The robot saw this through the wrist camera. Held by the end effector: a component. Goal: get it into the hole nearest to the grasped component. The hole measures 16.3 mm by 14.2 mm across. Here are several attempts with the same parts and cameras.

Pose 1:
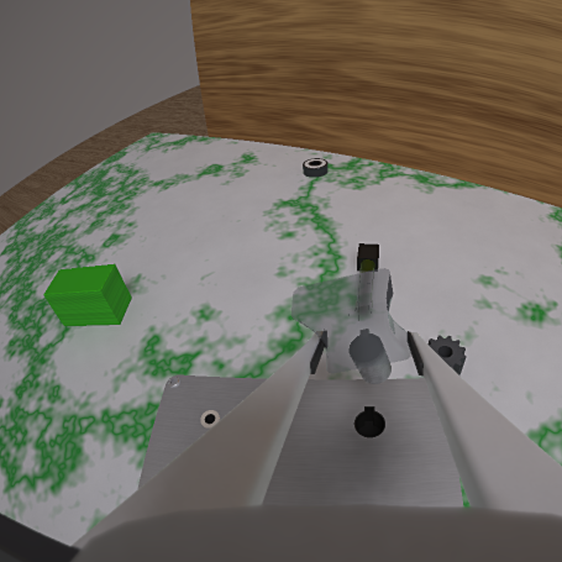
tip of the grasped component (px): (376, 370)
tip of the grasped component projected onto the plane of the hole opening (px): (374, 406)

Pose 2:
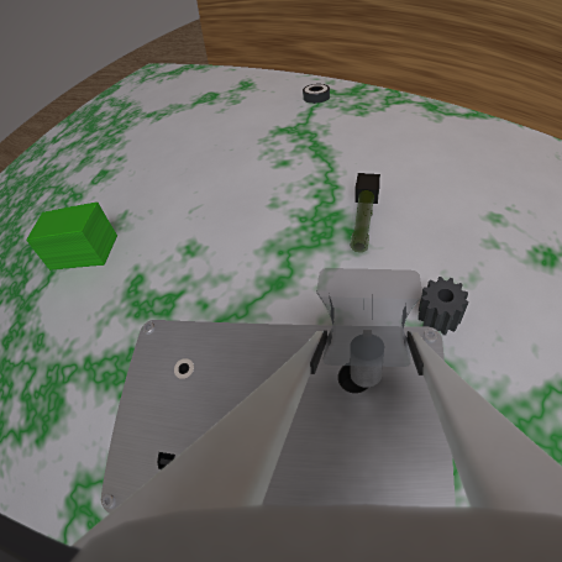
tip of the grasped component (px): (366, 374)
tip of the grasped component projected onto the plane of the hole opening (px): (366, 377)

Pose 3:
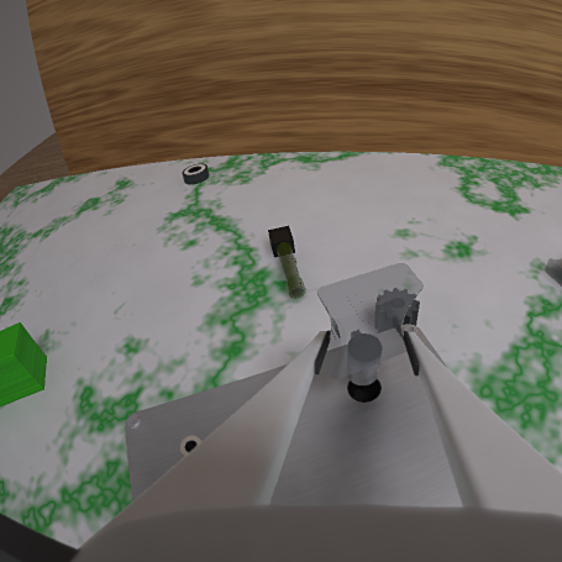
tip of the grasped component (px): (362, 372)
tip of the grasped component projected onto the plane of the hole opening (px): (362, 383)

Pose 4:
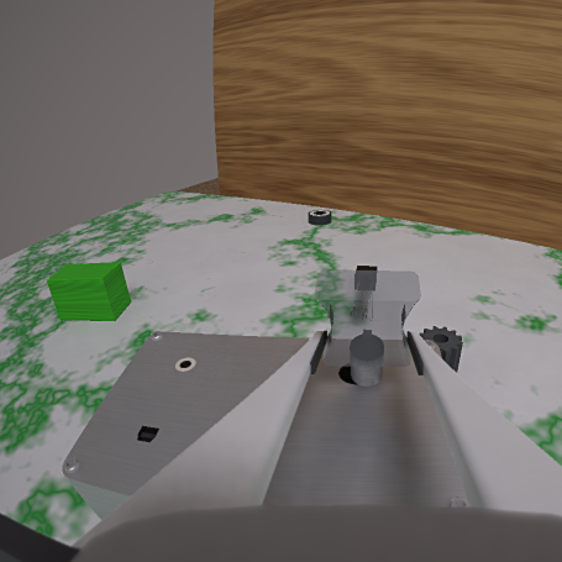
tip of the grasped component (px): (366, 374)
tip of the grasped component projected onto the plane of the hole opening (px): (366, 378)

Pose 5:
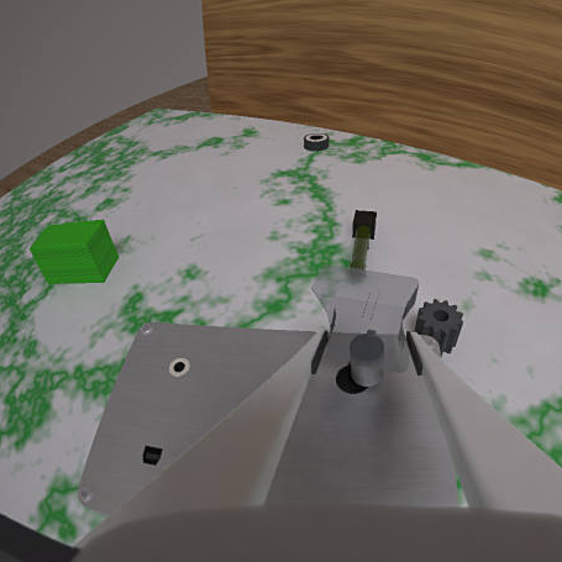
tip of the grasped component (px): (367, 374)
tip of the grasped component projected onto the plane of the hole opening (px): (367, 377)

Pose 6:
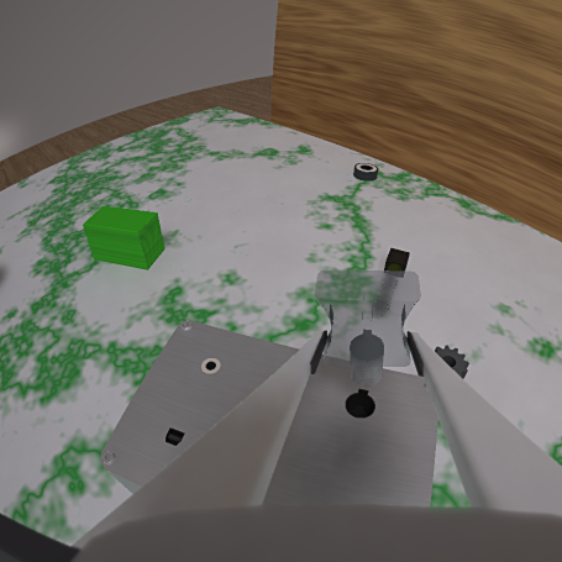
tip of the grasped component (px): (366, 374)
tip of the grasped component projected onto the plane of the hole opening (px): (359, 410)

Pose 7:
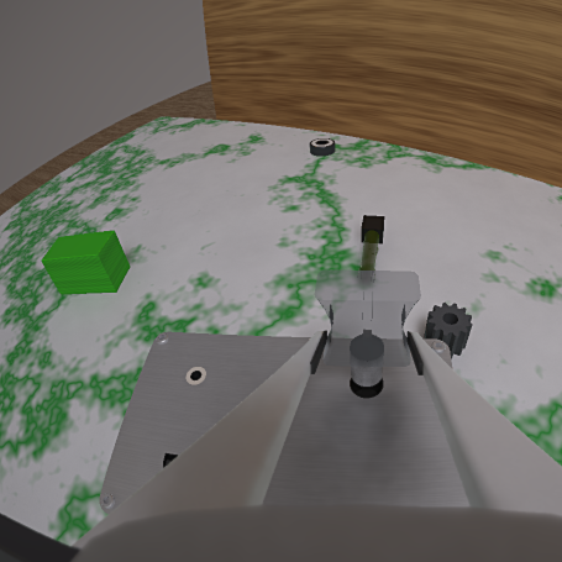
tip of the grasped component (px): (366, 374)
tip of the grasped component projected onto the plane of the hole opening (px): (366, 383)
